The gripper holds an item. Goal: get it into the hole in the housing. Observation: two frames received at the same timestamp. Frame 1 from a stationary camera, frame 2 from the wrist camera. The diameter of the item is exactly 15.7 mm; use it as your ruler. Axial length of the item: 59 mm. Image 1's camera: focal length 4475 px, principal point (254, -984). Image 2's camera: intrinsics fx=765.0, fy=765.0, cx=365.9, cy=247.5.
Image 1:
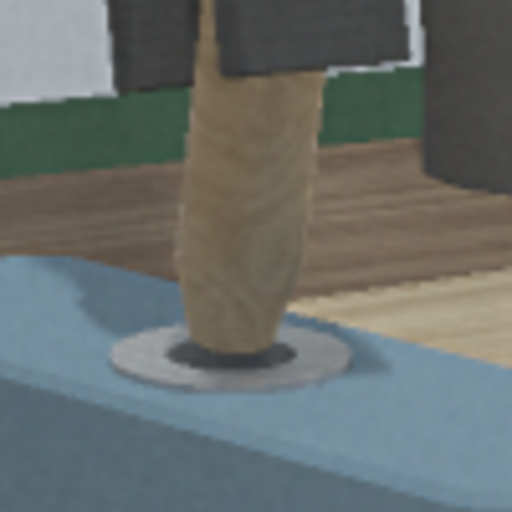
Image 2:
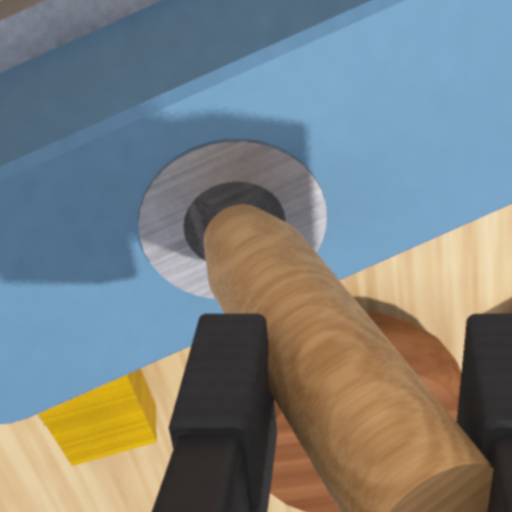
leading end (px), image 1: (230, 332)
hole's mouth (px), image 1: (230, 353)
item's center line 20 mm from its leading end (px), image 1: (247, 181)
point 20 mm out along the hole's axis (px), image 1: (230, 189)
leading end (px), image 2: (237, 234)
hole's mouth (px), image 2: (235, 226)
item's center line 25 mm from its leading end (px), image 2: (301, 327)
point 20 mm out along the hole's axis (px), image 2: (249, 302)
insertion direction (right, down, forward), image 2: [-0.23, -0.55, 0.80]
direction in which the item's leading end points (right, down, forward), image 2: [-0.47, -0.51, 0.73]
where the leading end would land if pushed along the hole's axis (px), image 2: (235, 226)
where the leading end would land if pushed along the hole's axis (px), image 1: (230, 353)
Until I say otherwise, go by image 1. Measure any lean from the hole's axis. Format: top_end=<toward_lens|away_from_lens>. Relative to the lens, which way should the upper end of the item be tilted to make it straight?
top_end=away_from_lens
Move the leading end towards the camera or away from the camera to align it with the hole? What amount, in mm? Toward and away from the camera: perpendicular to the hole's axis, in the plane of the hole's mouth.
0.0 mm
